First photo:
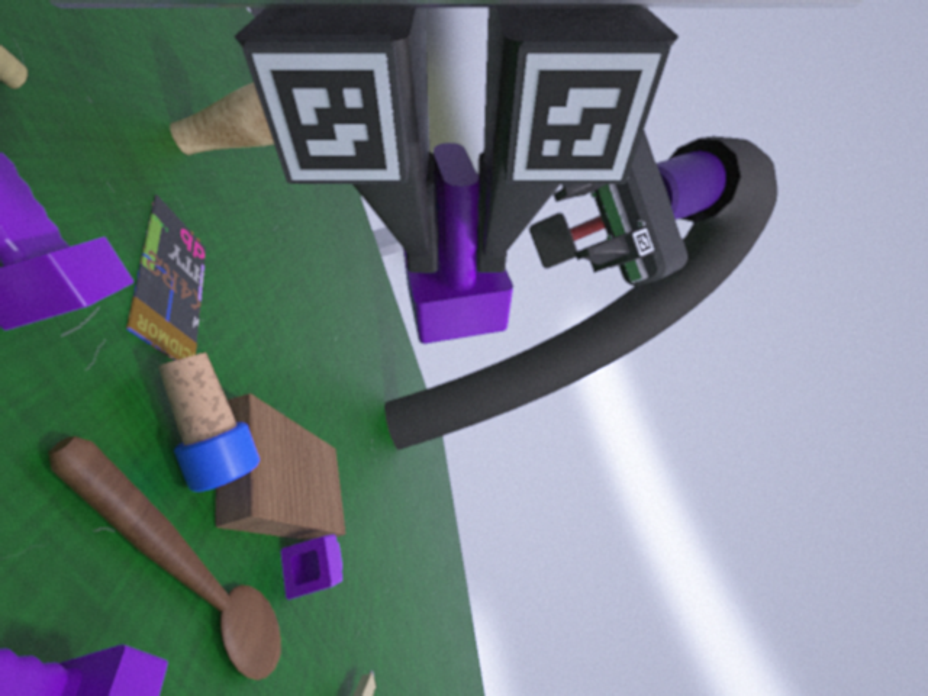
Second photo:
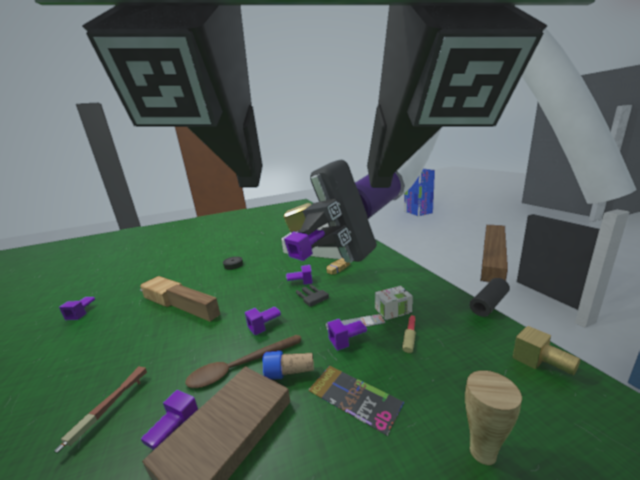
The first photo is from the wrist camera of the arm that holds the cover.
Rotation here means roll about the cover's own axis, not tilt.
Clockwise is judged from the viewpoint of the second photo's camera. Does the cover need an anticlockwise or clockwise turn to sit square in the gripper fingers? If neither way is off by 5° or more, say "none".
anticlockwise
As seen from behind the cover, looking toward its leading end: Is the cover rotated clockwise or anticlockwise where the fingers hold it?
anticlockwise
